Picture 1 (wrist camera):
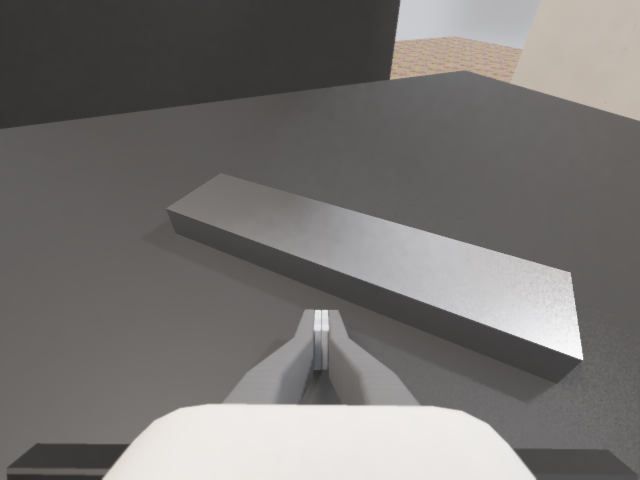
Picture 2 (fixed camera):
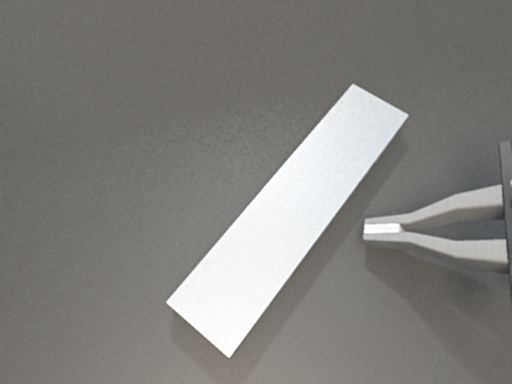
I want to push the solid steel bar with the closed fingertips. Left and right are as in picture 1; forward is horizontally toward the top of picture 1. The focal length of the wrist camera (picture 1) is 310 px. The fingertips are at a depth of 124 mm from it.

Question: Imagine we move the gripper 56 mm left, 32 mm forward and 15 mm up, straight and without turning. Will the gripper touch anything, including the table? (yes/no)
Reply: no

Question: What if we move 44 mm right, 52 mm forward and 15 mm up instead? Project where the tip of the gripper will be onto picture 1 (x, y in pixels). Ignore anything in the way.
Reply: [409, 218]

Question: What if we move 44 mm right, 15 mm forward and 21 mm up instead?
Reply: [433, 264]
